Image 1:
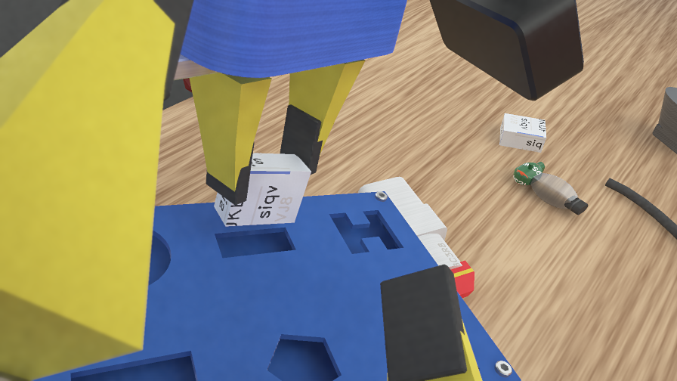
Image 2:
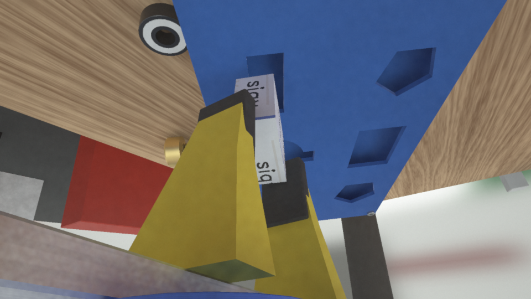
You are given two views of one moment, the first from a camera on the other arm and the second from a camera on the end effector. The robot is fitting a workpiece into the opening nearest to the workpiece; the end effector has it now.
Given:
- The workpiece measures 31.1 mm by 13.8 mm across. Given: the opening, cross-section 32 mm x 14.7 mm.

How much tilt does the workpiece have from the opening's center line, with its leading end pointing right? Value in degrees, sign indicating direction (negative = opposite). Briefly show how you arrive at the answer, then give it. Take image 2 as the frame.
Leading end at (261, 110)
20 mm back along its center line: (261, 144)
If it were straight, that would be at (266, 148)
The difference has a component of 4.4 px left
At about 2.8 px/mm, that's 4.4 / 2.8 = 1.6 mm
Its rear end leans asin(1.6 / 20) = 5° that way, so its leading end points right
Final answer: 5
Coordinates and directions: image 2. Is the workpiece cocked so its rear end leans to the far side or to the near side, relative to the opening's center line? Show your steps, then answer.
Leading end at (261, 110)
20 mm back along its center line: (261, 144)
If it were straight, that would be at (266, 148)
The difference has a component of 4.2 px to the near side
At about 1.75 px/mm, that's 4.2 / 1.75 = 2.4 mm
Its rear end leans asin(2.4 / 20) = 7° that way, so its leading end points to the far side
Final answer: near side
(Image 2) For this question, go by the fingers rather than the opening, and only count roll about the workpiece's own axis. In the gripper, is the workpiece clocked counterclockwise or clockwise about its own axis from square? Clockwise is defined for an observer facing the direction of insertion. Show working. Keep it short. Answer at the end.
Across its leading end, its midline runs from (245, 112) to (278, 108)
Square in the fingers, that would run from (247, 116) to (276, 103)
So it's rolled about 20° clockwise
Final answer: clockwise
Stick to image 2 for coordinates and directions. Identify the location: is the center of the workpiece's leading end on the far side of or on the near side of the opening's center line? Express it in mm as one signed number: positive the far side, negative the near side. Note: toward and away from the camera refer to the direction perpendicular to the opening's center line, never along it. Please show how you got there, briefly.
Image 2: leading end at (261, 110), opening at (267, 87)
Image 1: leading end at (254, 214), opening at (255, 241)
Let g be the gap along the axis, d the offset away from image 2's camera, and s the offset to the right in image 2
s ≈ -3.6 mm
In image 2 it looks 8.5 mm out along the axis: 0.63 g + 0.77 d + 0.02 s = 8.5
In image 1 it looks 11.0 mm out along the axis: 0.74 g - 0.3 d - 0.6 s = 11.0
Solving: g = 12.4 mm, d = 1.0 mm
Final answer: 1.0
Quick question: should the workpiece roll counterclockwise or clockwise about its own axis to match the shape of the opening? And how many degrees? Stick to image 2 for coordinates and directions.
6° clockwise
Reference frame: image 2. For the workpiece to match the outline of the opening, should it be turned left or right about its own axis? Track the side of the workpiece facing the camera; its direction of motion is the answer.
right
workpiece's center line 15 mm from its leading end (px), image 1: (263, 184)
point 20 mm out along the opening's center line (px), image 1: (262, 205)
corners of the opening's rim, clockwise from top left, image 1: (214, 233), (285, 227), (296, 249), (222, 258)
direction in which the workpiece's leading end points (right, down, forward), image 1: [-0.30, 0.84, 0.46]
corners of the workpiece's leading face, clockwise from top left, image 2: (236, 79), (273, 73), (283, 136), (252, 139)
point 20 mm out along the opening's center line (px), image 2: (272, 120)
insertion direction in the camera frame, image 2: [-0.10, -0.78, 0.62]
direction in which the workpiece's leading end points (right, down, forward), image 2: [0.00, -0.71, 0.70]
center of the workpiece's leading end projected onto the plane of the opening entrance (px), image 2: (259, 90)
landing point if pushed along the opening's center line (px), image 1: (250, 236)
